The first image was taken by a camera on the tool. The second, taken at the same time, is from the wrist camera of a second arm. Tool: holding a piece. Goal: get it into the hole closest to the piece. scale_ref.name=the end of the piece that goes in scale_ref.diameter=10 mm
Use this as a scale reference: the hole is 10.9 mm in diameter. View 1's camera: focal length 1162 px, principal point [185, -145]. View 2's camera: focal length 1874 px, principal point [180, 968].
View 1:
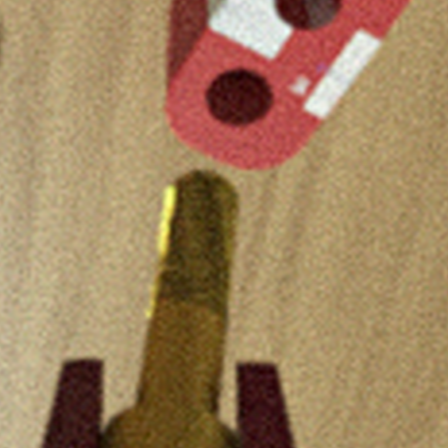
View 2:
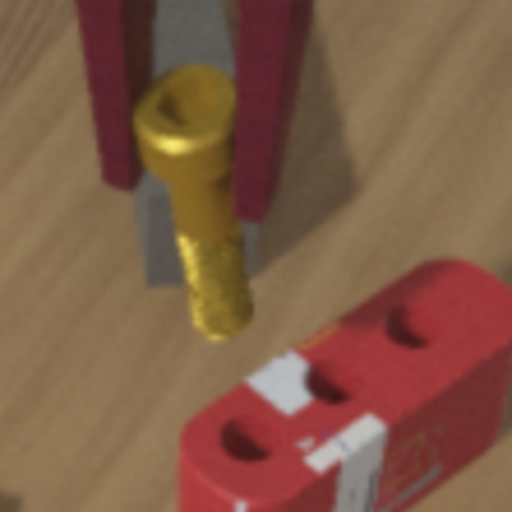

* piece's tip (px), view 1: [204, 193]
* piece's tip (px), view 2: [223, 315]
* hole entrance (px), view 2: [249, 438]
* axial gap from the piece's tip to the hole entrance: 24.6 mm
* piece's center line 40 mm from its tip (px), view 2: [190, 123]
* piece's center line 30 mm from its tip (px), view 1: [178, 392]
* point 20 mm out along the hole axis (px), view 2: [256, 348]
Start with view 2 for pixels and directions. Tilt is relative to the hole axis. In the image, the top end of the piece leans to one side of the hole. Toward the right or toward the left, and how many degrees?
Toward the left, 9°
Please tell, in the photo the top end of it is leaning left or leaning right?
left
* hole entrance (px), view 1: [239, 97]
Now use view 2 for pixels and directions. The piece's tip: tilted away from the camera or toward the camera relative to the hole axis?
away
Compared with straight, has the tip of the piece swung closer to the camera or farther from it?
farther
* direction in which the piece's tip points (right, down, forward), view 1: [0.11, -0.51, 0.85]
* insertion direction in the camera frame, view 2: [-0.02, 0.47, 0.88]
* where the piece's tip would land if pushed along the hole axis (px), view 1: [202, 94]
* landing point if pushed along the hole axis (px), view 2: [218, 427]
